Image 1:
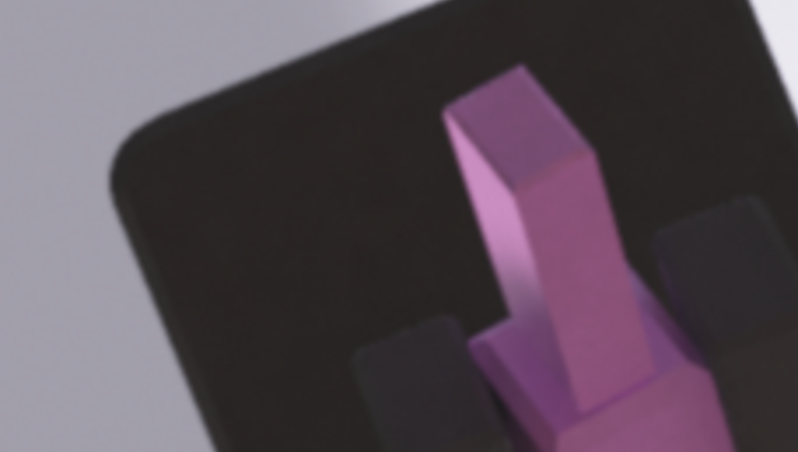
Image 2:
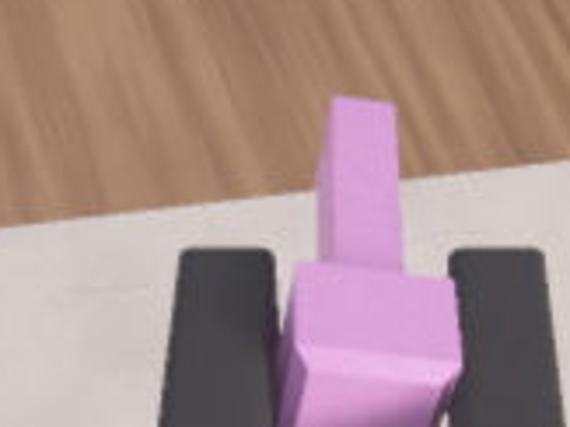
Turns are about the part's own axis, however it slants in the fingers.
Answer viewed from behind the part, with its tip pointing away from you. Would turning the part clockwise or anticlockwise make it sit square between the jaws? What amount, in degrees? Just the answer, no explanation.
anticlockwise, 11 degrees

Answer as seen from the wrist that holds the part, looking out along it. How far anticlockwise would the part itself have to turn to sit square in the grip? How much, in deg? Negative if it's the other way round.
11

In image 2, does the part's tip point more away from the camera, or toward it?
away
